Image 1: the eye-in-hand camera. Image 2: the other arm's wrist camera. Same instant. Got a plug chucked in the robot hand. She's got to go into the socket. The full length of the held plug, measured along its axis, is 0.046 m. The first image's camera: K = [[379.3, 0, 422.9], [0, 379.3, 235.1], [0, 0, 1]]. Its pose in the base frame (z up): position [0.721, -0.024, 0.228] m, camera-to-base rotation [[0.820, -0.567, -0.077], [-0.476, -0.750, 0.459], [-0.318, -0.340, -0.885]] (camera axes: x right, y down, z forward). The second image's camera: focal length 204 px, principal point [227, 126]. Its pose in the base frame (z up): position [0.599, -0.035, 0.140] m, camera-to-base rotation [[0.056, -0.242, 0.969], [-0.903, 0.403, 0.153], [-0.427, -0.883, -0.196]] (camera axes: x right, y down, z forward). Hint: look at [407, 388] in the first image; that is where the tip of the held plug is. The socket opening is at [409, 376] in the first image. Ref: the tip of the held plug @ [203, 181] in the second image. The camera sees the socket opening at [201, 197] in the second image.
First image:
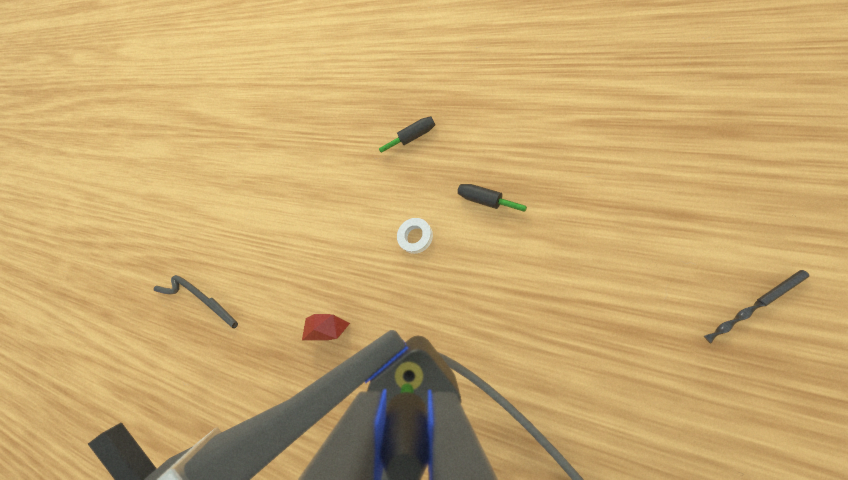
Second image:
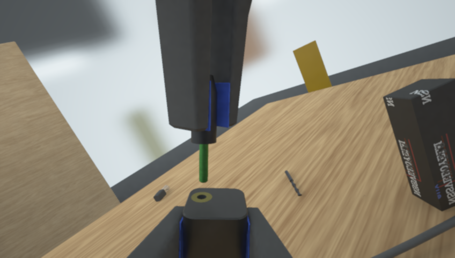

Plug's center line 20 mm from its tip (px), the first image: [406, 415]
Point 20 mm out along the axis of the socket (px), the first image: [406, 399]
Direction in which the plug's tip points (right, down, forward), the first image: [-0.03, 0.05, 1.00]
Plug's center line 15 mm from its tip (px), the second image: [203, 148]
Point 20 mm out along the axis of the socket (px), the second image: [201, 154]
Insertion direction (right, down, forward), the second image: [-0.02, 0.99, 0.15]
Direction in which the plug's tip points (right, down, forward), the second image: [-0.02, 0.99, 0.12]
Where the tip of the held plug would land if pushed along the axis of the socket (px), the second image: [203, 198]
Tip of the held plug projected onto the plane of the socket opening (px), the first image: [407, 380]
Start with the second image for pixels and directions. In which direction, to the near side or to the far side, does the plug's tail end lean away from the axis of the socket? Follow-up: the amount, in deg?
2° to the far side
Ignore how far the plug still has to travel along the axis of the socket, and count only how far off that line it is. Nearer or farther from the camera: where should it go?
farther
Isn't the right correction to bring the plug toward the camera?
No
